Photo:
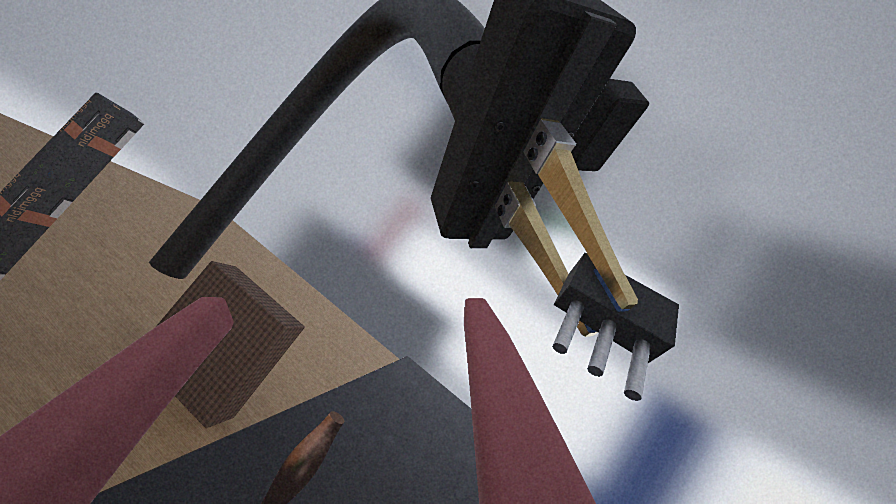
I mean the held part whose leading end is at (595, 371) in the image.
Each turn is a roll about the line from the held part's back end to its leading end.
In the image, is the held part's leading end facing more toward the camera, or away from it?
Toward

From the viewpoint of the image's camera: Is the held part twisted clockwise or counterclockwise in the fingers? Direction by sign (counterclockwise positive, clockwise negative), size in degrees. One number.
5

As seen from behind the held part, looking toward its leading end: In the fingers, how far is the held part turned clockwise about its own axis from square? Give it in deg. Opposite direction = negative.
5
